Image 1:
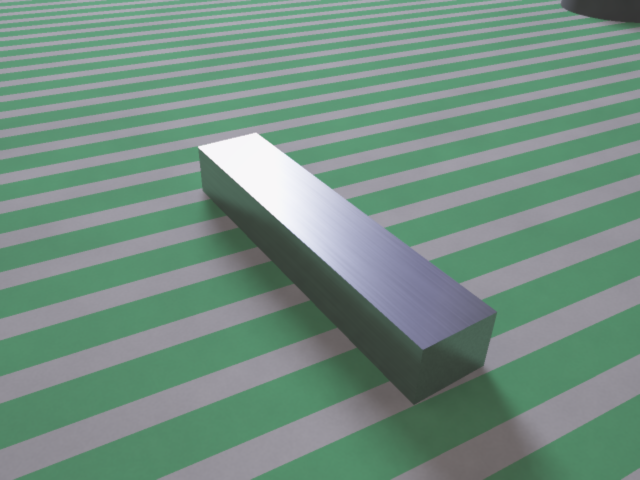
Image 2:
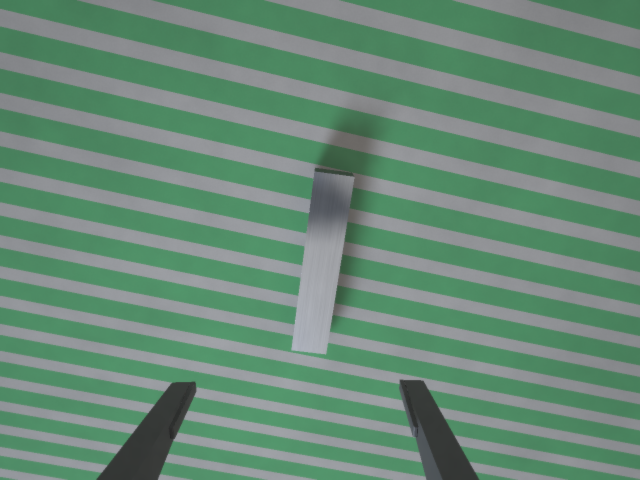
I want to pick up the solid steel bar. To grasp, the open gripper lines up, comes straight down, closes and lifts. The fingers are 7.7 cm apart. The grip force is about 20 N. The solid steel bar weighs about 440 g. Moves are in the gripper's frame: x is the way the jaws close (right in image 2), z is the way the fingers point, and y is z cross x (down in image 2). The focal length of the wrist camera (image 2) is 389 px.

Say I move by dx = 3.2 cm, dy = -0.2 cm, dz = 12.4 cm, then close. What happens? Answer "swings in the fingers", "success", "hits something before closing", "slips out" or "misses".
success

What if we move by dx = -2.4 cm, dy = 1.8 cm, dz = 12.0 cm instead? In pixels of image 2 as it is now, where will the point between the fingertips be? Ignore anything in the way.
(272, 292)

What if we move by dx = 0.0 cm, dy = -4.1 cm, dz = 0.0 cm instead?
(294, 286)

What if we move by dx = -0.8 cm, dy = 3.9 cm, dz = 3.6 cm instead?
(287, 402)

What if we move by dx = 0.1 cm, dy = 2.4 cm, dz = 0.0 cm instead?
(301, 435)
